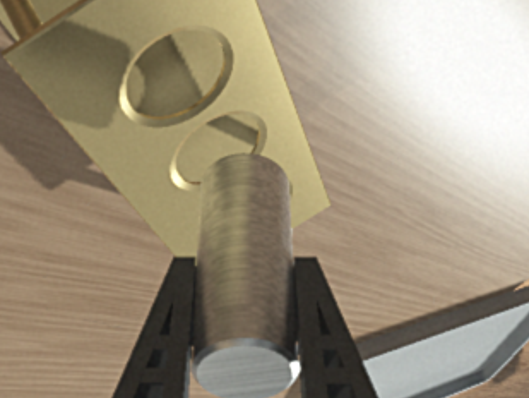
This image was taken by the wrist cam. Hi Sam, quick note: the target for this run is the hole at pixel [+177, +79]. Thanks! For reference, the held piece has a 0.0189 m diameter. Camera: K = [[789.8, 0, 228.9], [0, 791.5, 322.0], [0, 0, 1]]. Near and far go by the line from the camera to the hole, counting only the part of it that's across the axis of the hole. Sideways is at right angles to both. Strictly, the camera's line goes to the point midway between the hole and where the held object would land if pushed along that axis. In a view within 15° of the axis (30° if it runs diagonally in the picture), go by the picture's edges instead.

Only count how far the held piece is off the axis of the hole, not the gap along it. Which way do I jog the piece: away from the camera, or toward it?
toward

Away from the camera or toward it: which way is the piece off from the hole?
away

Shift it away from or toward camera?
Toward

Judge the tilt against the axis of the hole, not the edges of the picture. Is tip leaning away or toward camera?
away

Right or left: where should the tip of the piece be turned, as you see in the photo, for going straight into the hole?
left
